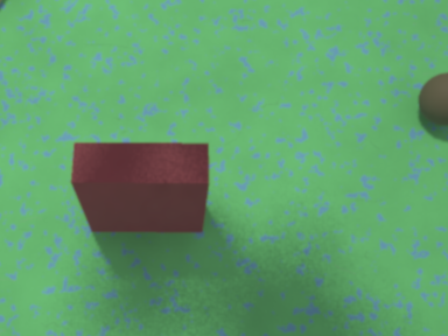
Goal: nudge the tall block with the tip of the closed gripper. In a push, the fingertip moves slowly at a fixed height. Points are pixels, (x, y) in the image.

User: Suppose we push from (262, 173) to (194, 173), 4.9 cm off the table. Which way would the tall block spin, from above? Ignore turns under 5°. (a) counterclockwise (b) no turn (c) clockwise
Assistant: b
